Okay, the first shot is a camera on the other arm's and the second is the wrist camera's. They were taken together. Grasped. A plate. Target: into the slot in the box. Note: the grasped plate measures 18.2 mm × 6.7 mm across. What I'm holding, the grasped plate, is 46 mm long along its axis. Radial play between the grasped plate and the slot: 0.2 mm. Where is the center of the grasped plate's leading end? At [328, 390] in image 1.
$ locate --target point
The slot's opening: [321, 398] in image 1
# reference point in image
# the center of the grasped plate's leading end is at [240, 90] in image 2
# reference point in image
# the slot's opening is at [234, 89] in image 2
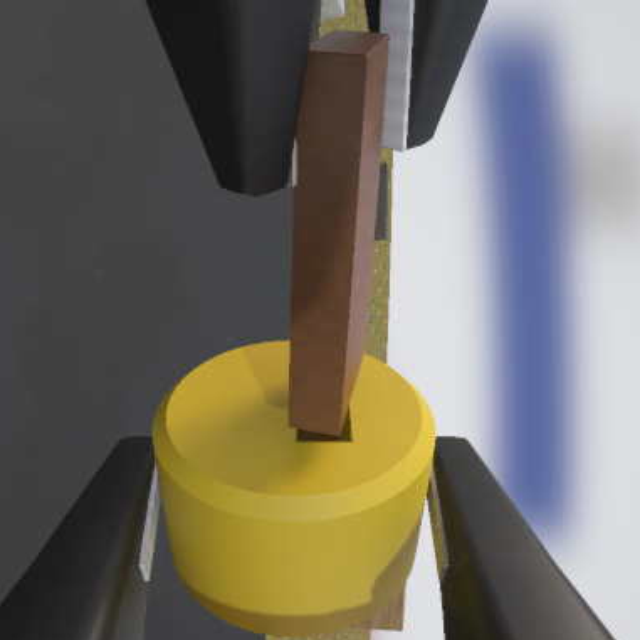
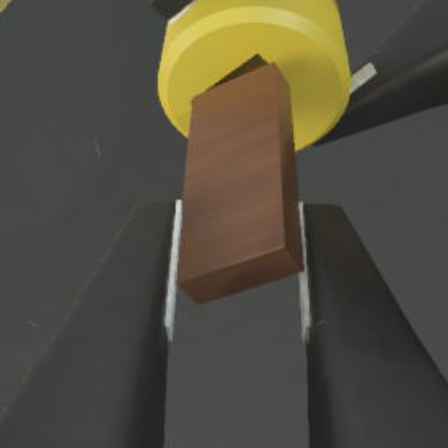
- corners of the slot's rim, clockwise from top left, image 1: [296, 362], [343, 363], [350, 440], [296, 440]
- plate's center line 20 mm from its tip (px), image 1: [336, 258]
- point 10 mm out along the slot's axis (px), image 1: [323, 338]
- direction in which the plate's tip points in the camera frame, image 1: [-0.02, 0.79, 0.62]
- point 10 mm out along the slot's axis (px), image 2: [233, 122]
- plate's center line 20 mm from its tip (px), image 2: [240, 158]
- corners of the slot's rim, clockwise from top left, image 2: [189, 103], [257, 54], [281, 76], [213, 122]
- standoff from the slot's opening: 3 mm
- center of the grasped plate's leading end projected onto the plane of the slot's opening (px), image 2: [241, 81]
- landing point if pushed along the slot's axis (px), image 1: [327, 409]
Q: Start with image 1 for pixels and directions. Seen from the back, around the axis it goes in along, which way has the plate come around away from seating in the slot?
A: Clockwise
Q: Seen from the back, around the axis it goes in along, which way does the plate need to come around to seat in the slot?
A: Counterclockwise
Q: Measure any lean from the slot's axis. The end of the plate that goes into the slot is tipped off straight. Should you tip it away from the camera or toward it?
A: toward
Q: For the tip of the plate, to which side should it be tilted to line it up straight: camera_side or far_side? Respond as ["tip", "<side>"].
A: ["tip", "camera_side"]
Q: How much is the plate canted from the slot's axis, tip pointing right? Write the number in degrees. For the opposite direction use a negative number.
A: -1
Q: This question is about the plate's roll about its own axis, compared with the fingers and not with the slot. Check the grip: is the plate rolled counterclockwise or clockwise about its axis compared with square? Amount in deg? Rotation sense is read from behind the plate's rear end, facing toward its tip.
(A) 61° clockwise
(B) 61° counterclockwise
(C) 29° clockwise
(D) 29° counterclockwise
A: D
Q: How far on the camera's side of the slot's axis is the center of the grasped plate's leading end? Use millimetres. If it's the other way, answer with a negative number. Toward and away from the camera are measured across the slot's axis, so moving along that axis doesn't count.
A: 2
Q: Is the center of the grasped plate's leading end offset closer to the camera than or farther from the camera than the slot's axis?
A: closer
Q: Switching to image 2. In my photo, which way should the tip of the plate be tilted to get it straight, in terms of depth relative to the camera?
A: Toward the camera
